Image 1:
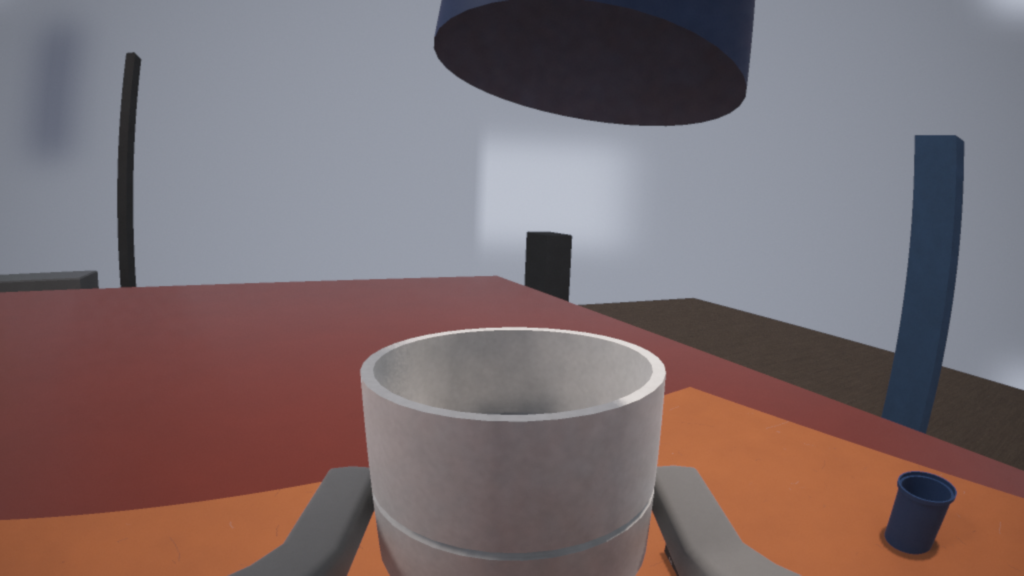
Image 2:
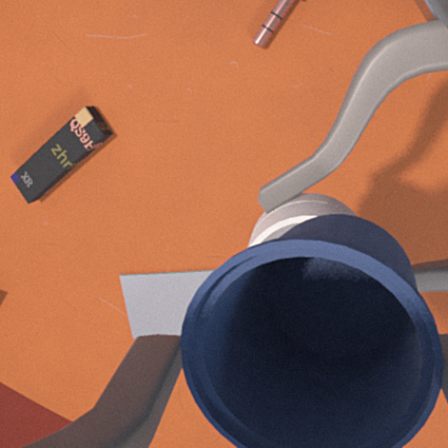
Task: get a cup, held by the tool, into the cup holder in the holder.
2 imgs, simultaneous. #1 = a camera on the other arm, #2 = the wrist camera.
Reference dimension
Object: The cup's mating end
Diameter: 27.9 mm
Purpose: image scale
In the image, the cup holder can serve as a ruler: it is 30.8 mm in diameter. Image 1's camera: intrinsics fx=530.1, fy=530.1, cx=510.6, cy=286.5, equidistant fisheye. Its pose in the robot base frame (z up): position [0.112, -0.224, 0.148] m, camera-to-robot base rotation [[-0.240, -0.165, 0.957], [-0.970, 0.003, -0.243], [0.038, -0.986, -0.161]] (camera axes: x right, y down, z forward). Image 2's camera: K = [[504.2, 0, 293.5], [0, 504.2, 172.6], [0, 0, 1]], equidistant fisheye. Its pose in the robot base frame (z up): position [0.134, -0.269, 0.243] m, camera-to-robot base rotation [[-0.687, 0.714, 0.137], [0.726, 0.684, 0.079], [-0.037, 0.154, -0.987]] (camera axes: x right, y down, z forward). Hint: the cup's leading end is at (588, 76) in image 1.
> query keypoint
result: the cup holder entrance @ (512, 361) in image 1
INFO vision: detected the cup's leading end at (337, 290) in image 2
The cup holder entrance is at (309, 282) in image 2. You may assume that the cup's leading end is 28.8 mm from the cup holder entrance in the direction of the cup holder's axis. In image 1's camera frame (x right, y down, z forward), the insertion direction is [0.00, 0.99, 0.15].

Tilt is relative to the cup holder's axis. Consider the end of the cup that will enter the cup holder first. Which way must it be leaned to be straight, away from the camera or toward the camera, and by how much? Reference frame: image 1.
Away from the camera, 7°

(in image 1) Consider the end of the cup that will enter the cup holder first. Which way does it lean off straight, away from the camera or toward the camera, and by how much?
Toward the camera, 7°

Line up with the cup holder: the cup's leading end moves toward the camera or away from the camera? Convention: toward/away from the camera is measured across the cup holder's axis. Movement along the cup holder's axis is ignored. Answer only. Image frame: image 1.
away

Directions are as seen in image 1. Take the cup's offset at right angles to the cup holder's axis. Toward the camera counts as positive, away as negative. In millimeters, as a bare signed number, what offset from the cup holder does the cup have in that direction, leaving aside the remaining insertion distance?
9.5

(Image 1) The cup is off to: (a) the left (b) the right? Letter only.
b

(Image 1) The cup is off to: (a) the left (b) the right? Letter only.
b
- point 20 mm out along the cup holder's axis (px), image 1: (512, 178)
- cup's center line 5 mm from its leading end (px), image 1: (596, 27)
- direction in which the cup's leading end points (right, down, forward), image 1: [-0.17, 0.98, 0.05]
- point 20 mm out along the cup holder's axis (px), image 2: (310, 321)
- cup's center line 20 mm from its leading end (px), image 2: (320, 334)
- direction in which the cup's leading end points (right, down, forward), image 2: [0.21, -0.10, 0.97]
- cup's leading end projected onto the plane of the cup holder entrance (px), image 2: (330, 239)
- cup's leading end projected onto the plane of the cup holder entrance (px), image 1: (585, 392)
